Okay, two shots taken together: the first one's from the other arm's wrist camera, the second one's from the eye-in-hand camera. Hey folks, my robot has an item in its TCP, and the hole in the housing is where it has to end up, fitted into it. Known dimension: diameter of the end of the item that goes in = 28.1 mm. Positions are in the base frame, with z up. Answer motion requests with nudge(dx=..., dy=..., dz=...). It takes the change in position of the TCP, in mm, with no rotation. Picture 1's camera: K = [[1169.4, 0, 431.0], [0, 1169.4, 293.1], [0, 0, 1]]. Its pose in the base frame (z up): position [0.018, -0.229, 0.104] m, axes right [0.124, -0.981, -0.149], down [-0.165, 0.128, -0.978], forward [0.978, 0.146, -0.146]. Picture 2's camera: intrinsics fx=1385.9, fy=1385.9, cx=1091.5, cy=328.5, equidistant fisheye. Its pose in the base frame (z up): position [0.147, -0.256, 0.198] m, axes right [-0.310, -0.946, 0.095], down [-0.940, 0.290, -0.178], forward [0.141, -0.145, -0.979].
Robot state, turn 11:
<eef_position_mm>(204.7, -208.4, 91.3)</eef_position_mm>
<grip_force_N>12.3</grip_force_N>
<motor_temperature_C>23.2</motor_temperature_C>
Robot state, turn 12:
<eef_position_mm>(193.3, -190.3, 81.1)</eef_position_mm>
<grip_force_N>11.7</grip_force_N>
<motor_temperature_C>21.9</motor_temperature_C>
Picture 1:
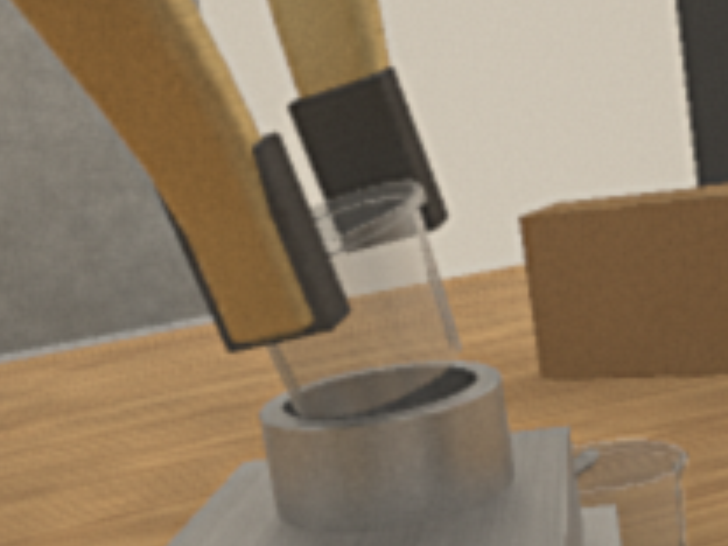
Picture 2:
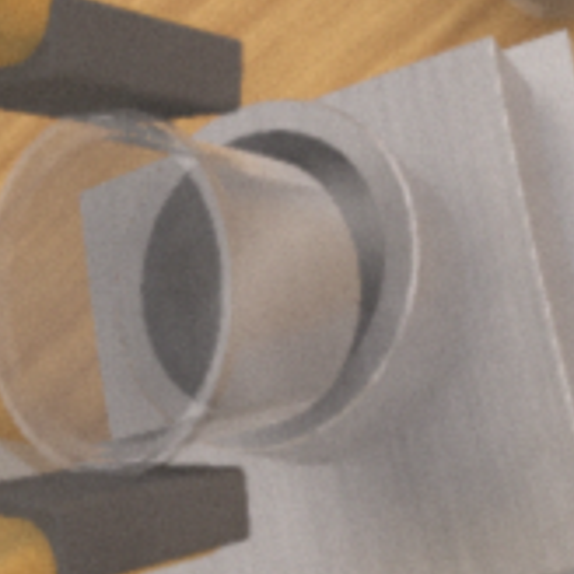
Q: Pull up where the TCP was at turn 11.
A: (204.7, -208.4, 91.3)

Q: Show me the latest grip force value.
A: 11.7 N
